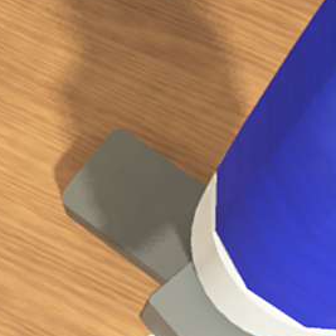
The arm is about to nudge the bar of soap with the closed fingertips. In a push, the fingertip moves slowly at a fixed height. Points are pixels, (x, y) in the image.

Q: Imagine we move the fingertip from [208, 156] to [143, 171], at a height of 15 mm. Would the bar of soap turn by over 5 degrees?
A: Yes
